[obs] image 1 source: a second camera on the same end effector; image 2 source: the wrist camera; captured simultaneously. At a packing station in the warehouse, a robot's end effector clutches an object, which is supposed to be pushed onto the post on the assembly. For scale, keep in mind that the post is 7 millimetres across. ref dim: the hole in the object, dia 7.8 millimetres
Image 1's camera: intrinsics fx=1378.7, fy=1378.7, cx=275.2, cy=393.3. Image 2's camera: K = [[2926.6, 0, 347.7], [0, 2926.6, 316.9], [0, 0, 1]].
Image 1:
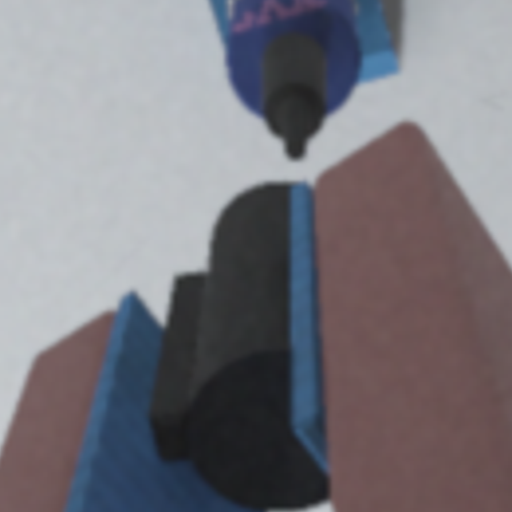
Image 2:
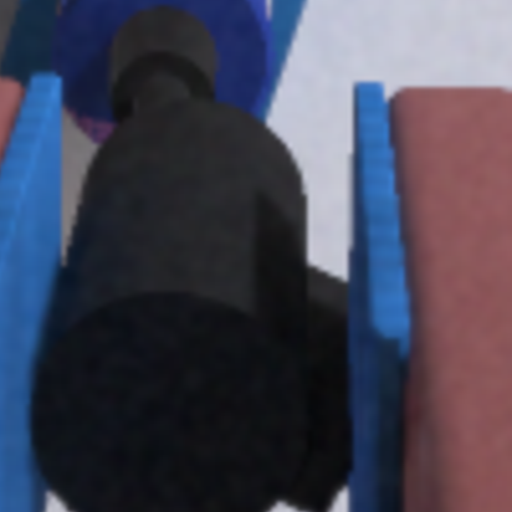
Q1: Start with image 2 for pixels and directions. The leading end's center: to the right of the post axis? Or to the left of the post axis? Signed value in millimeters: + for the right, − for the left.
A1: 2
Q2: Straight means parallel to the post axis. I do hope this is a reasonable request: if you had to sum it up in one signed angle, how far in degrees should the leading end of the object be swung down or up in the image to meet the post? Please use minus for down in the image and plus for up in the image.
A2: -4°
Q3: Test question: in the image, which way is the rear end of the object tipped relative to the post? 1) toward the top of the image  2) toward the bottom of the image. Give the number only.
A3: 2
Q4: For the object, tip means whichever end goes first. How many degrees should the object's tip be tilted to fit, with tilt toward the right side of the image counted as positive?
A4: -2°
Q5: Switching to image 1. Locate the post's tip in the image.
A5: [295, 151]
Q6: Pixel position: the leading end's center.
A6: [280, 247]
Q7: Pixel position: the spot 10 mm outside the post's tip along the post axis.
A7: [296, 196]
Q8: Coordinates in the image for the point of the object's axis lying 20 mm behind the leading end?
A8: [280, 356]
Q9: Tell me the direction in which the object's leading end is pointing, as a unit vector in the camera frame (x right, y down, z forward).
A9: [0.01, -0.47, 0.88]
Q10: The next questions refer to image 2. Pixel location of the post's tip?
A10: [162, 135]
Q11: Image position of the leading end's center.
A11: [194, 206]
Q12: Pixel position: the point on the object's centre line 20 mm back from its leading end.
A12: [179, 335]
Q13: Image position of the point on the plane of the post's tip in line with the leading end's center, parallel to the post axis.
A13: [192, 134]
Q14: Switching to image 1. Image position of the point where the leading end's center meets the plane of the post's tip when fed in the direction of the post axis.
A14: [280, 162]
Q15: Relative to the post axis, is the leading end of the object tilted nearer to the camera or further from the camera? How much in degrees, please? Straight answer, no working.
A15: further, 4°
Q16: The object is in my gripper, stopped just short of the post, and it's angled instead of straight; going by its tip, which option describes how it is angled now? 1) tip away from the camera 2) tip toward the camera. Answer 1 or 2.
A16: 1
